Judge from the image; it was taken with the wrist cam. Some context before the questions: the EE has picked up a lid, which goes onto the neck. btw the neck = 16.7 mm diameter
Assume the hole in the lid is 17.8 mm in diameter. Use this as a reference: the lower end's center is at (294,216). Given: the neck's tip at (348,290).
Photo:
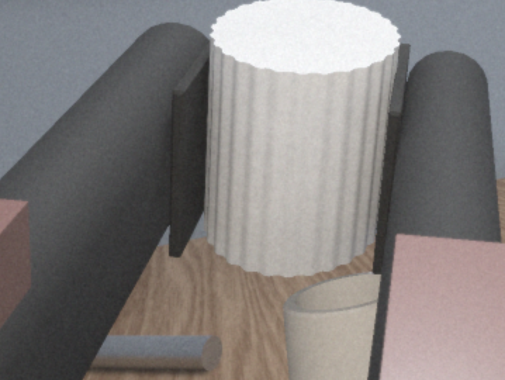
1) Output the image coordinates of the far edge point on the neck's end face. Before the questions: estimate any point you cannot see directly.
(345,274)

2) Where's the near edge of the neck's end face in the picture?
(352,309)

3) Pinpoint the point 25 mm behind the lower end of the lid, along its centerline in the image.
(306,47)

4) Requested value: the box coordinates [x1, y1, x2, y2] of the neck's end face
[283, 270, 413, 314]

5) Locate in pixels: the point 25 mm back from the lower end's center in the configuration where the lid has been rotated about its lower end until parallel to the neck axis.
(277,32)

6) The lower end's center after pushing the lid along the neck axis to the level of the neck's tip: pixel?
(301,289)

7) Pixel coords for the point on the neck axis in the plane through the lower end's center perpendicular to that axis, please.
(341,215)

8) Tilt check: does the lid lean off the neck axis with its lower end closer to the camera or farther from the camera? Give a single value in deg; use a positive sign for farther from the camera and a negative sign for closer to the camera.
27

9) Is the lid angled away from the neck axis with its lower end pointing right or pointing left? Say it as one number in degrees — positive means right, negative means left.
-8

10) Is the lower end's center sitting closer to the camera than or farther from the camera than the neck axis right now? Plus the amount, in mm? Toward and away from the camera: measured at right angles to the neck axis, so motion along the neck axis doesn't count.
farther, 5.3 mm

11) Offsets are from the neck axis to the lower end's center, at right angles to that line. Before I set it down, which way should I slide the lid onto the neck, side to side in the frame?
Right

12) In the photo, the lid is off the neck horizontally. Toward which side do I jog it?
The right side
